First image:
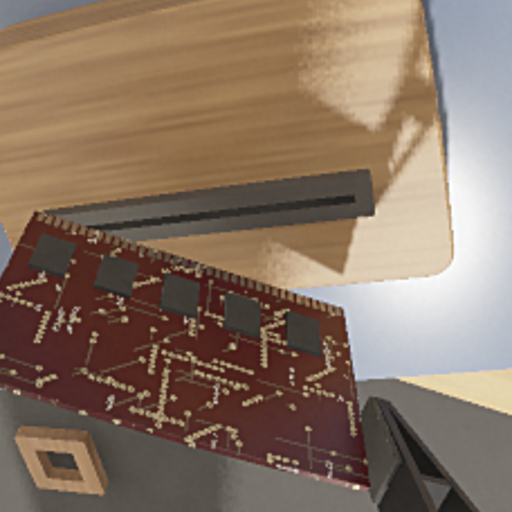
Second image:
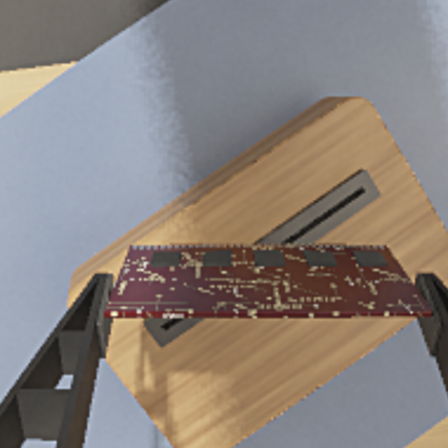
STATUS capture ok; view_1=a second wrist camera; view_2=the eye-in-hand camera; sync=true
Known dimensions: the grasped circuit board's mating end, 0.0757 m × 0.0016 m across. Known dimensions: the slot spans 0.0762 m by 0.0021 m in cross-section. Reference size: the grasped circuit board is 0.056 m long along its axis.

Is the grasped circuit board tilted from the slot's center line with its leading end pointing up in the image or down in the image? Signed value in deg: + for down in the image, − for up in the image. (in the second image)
-6
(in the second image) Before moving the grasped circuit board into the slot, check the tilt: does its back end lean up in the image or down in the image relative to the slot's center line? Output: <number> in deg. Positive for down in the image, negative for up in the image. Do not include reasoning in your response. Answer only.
6
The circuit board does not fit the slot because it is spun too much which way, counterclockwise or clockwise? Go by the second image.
clockwise
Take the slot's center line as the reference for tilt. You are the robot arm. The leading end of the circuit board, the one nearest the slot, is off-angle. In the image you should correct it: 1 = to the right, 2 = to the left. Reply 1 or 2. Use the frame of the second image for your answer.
2
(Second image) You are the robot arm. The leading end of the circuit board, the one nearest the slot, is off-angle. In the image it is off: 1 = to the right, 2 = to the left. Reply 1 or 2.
1
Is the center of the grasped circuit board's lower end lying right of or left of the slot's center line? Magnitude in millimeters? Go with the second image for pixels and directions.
Left, 4 mm
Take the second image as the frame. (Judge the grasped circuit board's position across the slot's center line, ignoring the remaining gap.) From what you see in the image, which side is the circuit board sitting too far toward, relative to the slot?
The left
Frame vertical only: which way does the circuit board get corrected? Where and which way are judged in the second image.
Toward the bottom
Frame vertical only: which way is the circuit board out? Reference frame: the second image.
Toward the top
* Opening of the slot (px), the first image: (194, 217)
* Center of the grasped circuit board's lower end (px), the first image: (191, 262)
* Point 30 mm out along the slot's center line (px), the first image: (159, 291)
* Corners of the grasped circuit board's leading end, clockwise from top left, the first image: (41, 211), (337, 305), (334, 311), (39, 217)
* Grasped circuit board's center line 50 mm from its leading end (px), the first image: (172, 412)
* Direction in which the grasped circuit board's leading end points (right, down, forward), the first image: [0.10, -0.50, 0.86]
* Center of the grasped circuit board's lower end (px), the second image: (259, 246)
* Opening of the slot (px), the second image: (264, 258)
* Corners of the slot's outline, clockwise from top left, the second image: (163, 324), (359, 188), (362, 193), (167, 330)
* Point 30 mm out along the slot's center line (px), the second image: (286, 279)
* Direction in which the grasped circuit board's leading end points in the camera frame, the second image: [0.01, -0.33, 0.94]
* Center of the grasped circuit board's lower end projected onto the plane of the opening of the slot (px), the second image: (253, 241)
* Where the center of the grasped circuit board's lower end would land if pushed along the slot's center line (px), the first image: (201, 240)
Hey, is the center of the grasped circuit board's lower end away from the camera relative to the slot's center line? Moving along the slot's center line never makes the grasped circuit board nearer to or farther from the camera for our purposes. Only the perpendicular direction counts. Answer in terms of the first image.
Yes
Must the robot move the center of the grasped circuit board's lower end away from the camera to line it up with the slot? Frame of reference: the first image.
No
